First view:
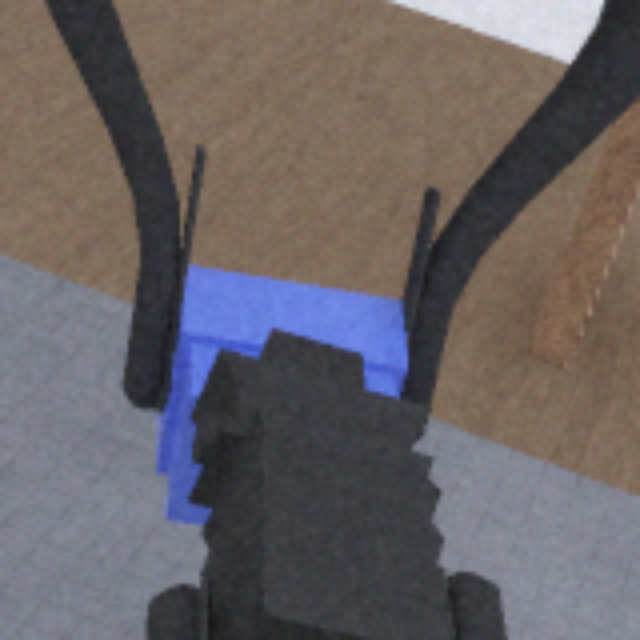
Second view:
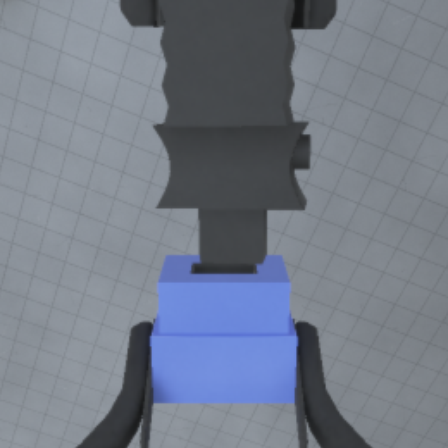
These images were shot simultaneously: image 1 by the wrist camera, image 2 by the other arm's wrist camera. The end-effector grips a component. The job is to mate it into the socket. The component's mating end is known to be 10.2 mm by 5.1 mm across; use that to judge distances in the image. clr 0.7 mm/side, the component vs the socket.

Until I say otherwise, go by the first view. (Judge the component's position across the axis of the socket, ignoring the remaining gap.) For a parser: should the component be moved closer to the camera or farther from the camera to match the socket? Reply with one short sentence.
It should be moved farther from the camera.
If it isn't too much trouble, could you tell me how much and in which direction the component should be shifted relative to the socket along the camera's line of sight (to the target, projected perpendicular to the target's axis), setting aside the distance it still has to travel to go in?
22.4 mm away from the camera
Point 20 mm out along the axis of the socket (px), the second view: (224,164)
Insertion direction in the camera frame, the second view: [0.00, 0.93, 0.36]
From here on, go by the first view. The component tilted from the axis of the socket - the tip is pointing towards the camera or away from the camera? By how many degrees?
Towards, 2°
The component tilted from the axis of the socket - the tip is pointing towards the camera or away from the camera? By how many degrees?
Towards, 2°
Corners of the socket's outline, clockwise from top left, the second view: (194,263), (253,263), (254,272), (193,272)
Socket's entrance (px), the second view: (224,268)
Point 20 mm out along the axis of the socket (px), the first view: (281,593)
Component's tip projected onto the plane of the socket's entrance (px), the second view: (233,306)
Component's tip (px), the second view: (233,260)
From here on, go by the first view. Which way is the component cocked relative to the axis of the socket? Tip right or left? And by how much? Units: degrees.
0°
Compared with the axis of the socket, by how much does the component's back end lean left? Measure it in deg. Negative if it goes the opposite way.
0
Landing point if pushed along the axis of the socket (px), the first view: (306,314)
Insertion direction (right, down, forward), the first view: [-0.01, -0.72, 0.69]
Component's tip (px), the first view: (308,358)
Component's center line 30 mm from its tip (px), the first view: (318,563)
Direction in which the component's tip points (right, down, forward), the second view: [0.01, 0.95, 0.33]
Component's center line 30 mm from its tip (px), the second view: (232,59)
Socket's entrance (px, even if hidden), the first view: (279,475)
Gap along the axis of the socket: 7.9 mm
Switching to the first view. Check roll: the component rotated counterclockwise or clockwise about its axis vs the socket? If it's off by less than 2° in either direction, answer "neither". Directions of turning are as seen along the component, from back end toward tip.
Clockwise
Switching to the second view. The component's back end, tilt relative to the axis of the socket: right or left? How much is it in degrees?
Left, 1°
